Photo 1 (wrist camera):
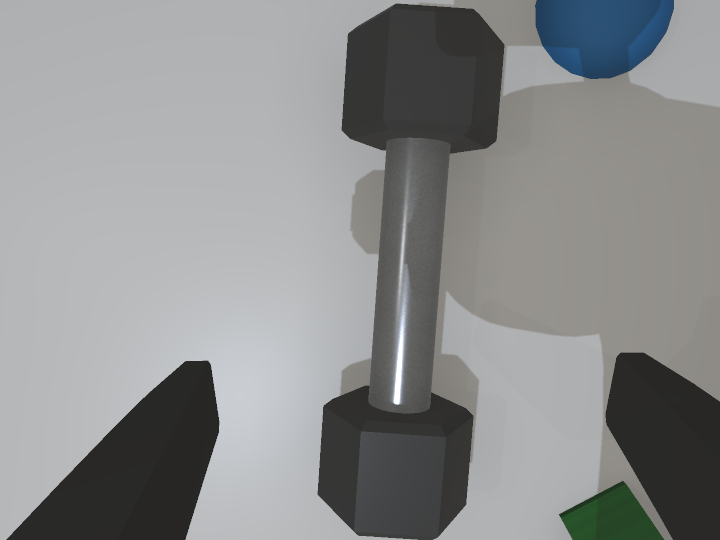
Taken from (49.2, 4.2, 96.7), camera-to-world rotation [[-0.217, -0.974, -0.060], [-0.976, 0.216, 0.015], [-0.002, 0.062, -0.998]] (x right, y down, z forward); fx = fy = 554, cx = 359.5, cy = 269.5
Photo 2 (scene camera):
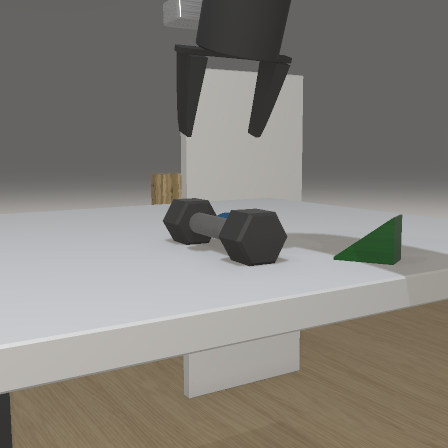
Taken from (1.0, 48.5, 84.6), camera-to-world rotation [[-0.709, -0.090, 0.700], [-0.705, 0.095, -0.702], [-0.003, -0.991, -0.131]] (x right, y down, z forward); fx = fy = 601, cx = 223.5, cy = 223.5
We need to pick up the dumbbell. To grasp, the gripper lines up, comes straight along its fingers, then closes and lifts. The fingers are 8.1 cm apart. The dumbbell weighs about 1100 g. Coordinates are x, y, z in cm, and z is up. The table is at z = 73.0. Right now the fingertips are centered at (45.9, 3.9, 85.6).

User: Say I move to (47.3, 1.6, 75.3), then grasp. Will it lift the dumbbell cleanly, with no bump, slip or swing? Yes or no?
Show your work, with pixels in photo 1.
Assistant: Open fingertips: (333, 270) and (543, 266)
Their height above the table: 2.3 cm
Way in: clear.
The fingers overlap it by 1.8 cm from their tips.
Width at the pads: 2.4 cm
Once gripped, the pads press on it head-on.
Weight: about 1100 g
Center of mass: (408, 275)
The pads can hold that.
Answer: Yes

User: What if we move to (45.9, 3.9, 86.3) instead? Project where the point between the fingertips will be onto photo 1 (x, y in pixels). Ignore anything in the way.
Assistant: (416, 400)

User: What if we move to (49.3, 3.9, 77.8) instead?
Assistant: (370, 228)

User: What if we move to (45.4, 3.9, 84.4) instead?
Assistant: (411, 393)

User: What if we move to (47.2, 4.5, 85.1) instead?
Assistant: (368, 330)
